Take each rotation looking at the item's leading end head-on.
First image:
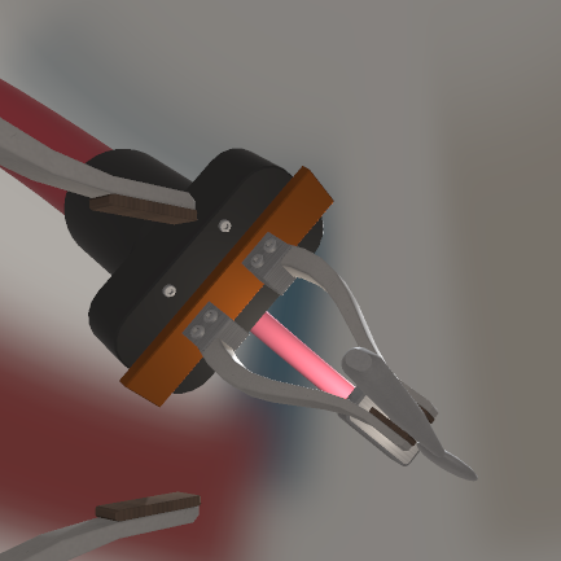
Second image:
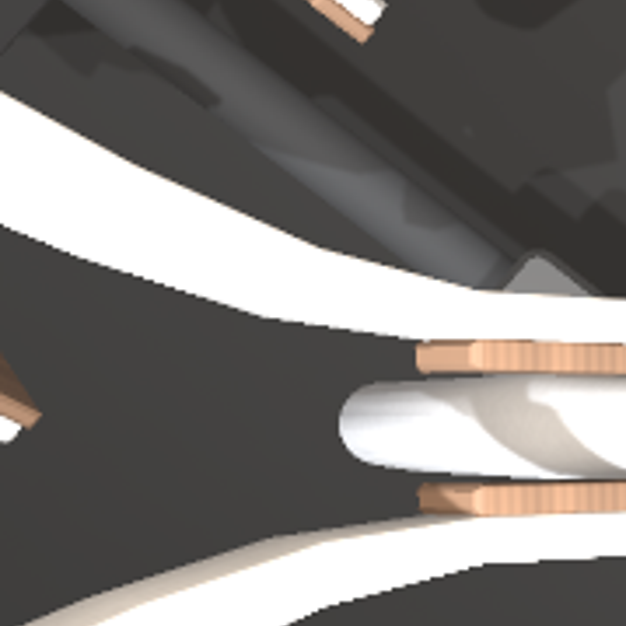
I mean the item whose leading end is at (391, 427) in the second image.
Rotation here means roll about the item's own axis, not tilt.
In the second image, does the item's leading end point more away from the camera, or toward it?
Away
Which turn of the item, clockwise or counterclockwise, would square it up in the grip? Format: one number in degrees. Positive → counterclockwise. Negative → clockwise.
-10
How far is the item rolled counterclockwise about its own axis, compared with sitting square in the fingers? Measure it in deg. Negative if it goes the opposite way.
10
